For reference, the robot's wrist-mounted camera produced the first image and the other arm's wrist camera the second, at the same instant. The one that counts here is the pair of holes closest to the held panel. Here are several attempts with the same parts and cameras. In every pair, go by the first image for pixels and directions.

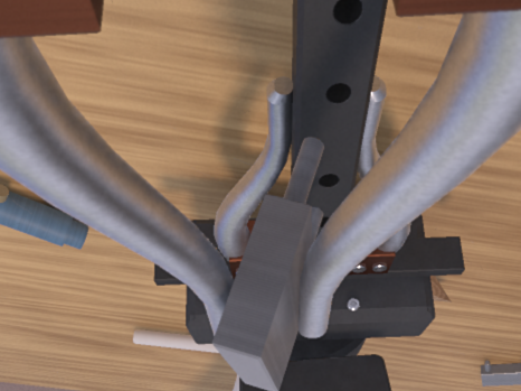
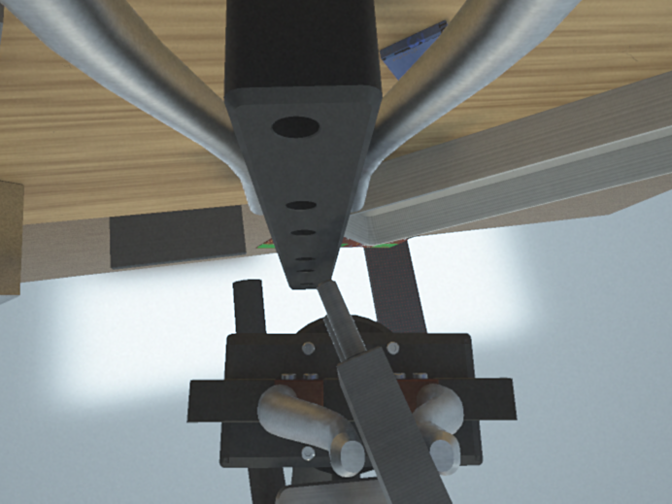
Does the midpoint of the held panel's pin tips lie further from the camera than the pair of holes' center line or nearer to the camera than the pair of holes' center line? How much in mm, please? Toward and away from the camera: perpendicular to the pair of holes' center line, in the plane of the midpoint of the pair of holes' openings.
2.1 mm nearer
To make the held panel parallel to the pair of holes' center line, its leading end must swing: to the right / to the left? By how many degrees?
21° left
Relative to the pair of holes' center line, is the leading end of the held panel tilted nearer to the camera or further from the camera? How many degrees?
7° nearer
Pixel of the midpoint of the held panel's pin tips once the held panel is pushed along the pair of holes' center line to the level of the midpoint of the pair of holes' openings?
(312, 137)

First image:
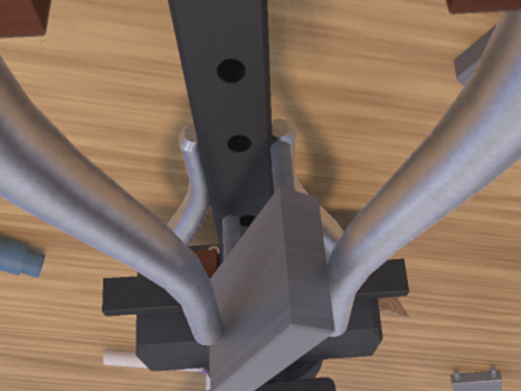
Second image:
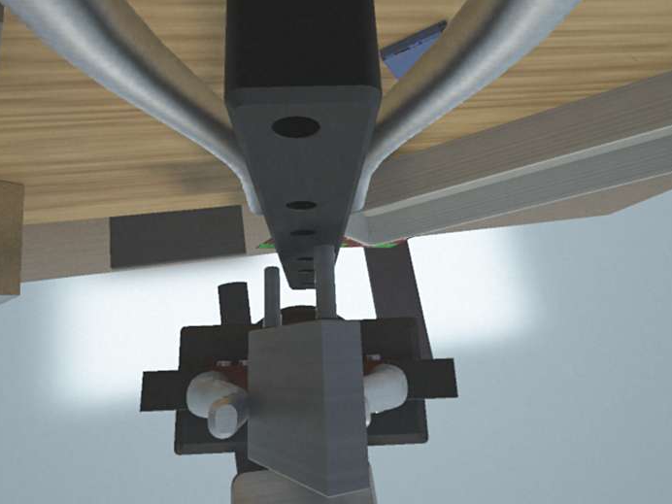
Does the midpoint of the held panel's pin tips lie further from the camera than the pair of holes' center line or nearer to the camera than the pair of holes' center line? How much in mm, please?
2.1 mm nearer
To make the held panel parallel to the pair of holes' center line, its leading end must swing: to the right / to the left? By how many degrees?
0°
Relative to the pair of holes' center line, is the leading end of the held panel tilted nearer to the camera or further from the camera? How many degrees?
0°
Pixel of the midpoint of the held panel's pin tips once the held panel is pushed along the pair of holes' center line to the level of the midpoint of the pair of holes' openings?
(253, 180)

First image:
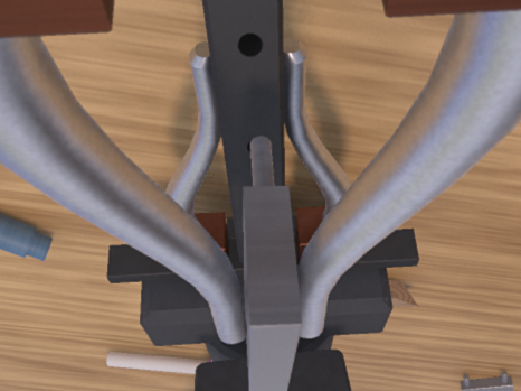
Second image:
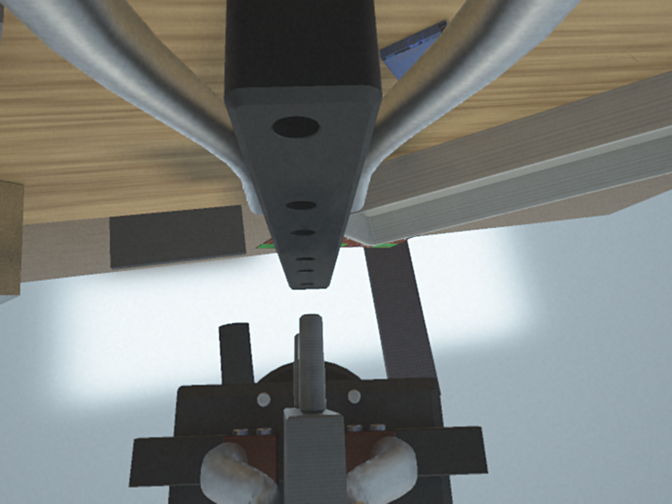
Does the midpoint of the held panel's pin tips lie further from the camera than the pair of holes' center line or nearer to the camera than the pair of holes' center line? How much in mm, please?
8.7 mm further
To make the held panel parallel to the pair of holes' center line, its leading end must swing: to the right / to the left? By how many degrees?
1° right
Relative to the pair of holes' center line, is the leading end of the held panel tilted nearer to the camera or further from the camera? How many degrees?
4° nearer
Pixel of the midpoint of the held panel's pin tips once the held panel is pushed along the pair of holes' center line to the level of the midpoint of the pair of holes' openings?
(256, 131)
